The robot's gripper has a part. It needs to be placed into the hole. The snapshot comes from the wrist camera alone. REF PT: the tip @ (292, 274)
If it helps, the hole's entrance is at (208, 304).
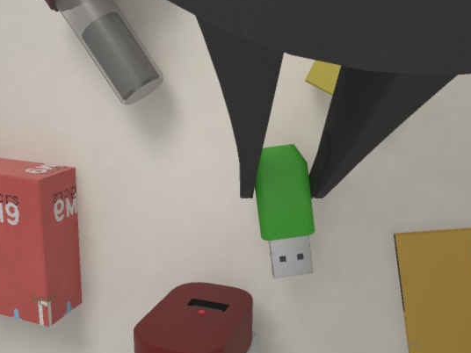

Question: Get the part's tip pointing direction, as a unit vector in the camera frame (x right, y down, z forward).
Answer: [0.14, 0.98, 0.13]

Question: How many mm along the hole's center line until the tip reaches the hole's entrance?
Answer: 9 mm

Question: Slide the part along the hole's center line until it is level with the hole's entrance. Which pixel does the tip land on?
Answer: (291, 302)

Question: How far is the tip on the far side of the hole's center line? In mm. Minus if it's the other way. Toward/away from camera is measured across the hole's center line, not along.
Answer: 4

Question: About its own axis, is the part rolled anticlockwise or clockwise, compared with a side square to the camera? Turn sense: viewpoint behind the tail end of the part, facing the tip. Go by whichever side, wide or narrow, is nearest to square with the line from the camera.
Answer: anticlockwise

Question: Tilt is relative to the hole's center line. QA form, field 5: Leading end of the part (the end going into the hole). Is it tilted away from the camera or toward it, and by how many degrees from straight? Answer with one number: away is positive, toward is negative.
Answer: -8°

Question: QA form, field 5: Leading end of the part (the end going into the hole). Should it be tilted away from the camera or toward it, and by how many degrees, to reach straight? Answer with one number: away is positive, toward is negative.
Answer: 8°

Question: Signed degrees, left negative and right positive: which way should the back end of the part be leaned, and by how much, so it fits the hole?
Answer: +9°

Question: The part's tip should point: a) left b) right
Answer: a

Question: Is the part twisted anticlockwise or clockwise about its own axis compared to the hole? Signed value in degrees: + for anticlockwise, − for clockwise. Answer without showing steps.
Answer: 21

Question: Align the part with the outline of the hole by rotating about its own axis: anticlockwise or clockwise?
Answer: clockwise
